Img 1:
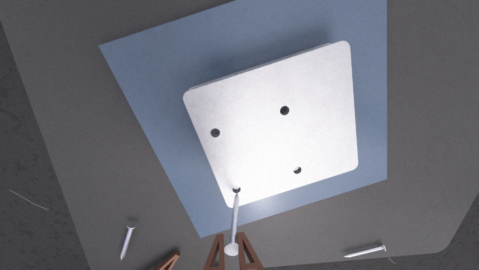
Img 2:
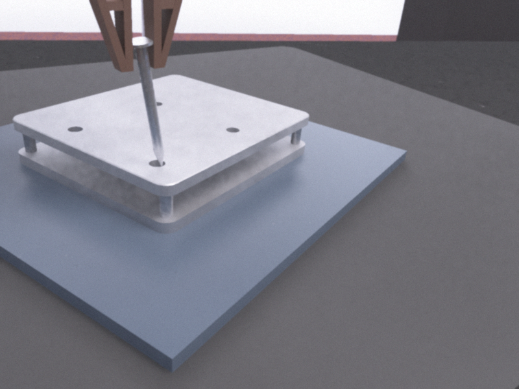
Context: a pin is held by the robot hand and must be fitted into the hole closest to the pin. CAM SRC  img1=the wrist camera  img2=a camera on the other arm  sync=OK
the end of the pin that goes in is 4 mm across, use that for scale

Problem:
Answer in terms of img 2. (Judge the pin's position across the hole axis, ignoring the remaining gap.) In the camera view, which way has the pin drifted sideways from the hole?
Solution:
To the right
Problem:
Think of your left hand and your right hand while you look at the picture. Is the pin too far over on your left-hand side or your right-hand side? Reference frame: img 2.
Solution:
It's too far over on the right-hand side.
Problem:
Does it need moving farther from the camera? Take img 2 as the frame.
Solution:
Yes.
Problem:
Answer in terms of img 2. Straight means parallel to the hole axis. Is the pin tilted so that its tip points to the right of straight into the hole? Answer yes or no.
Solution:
yes
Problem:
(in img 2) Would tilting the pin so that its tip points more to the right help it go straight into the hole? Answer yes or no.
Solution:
no
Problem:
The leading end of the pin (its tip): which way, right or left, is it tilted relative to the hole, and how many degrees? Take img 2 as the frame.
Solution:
Right, 8°
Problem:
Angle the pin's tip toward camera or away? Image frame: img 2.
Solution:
toward
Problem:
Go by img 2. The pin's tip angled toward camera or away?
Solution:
away
